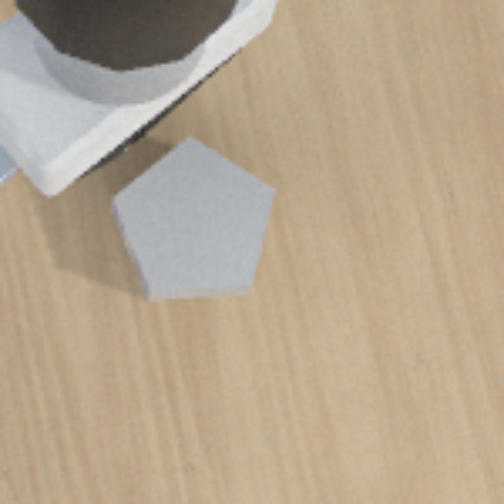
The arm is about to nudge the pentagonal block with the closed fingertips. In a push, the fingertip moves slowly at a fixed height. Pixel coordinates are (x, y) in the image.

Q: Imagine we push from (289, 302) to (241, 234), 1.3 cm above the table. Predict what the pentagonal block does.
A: It slides, and turns counterclockwise by about 5° (seen from above).
